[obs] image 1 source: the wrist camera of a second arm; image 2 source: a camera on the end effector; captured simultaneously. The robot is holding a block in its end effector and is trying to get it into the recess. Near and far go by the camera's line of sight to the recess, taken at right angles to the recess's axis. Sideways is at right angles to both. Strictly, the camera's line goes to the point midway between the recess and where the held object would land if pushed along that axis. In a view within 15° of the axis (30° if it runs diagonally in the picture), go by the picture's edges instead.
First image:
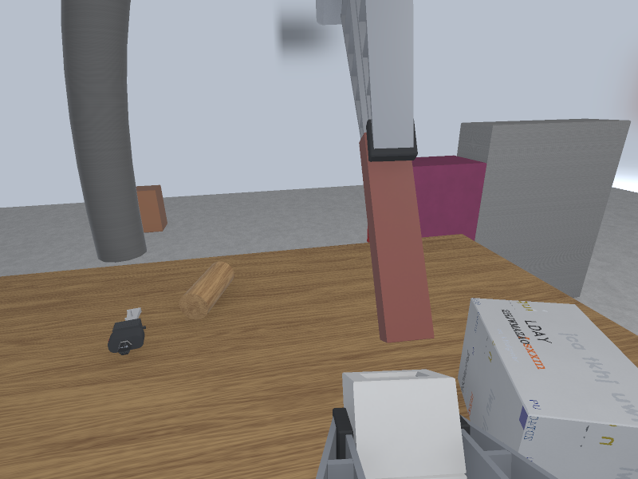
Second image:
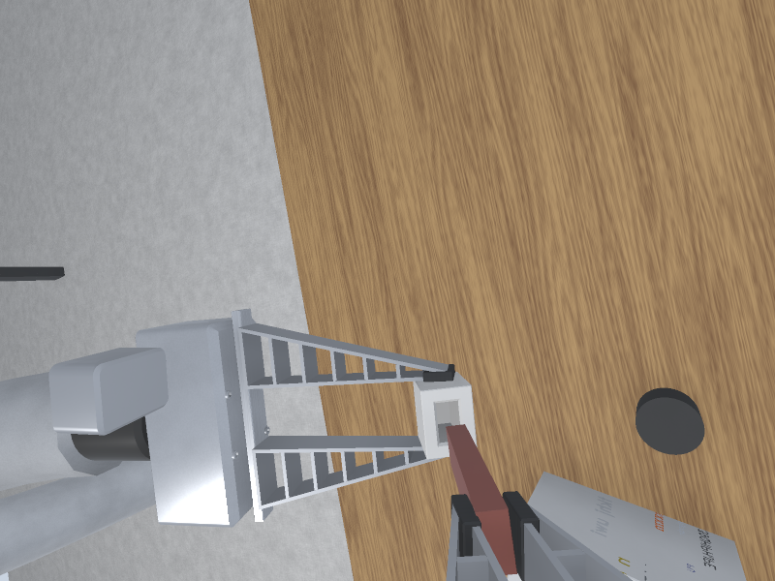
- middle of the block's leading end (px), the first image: (406, 339)
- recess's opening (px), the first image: (393, 374)
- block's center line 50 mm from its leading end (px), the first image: (391, 207)
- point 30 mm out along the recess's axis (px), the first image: (387, 290)
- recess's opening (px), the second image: (449, 422)
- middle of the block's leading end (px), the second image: (457, 444)
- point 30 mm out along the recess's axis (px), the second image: (464, 447)
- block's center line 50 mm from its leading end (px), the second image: (477, 494)
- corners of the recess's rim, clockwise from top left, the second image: (436, 403), (458, 401), (462, 441), (440, 443)
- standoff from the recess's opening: 12 mm
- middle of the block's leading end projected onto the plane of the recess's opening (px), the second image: (452, 434)
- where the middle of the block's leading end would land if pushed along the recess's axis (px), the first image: (409, 373)
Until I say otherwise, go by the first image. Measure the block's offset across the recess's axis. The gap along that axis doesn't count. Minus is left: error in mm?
6 mm
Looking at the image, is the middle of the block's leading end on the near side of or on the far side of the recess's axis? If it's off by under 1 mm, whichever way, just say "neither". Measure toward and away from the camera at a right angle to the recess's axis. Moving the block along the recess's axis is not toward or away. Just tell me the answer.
far side
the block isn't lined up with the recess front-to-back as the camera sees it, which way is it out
back, away from the camera
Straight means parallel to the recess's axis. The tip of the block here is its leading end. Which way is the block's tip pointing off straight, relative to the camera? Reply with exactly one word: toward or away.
away
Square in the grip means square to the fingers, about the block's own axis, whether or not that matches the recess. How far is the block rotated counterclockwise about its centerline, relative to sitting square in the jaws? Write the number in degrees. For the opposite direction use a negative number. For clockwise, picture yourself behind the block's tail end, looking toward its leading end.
6
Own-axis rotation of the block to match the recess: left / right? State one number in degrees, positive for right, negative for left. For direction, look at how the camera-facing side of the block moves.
-2
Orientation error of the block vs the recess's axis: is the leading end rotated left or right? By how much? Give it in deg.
right, 2°
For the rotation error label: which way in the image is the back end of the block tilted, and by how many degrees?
Left, 2°
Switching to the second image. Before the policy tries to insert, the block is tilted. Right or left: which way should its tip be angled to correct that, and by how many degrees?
Left, 3 degrees
